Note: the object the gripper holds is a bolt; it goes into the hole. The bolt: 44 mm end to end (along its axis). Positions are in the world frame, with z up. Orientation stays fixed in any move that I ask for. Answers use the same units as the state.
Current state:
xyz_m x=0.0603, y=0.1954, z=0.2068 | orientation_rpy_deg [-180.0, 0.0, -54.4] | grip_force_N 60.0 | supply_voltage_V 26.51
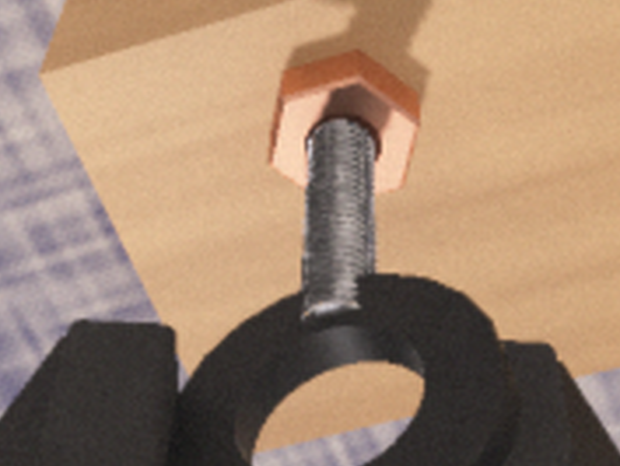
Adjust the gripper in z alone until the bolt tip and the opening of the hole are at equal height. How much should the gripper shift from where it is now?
x=0.0000, y=0.0000, z=-0.0002

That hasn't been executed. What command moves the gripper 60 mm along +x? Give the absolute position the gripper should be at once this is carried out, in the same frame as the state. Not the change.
x=0.1203, y=0.1954, z=0.2068
